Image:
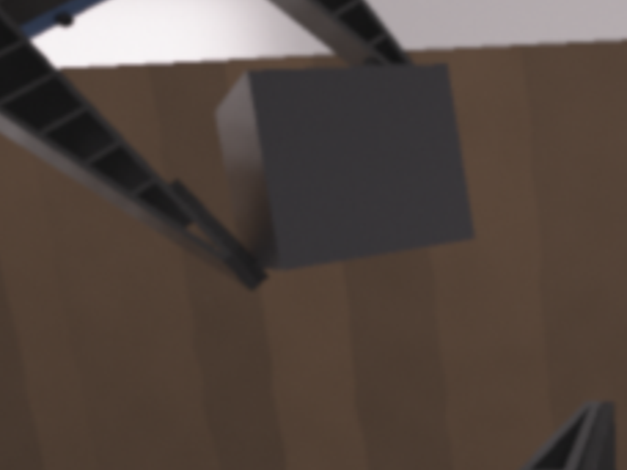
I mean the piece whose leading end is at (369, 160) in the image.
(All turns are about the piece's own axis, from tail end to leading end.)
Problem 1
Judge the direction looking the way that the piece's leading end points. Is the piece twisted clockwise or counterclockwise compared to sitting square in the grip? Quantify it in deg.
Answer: 30 degrees counterclockwise
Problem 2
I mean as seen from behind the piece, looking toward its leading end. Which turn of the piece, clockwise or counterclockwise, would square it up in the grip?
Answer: Clockwise
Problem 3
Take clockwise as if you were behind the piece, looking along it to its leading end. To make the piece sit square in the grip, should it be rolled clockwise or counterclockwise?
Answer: Clockwise
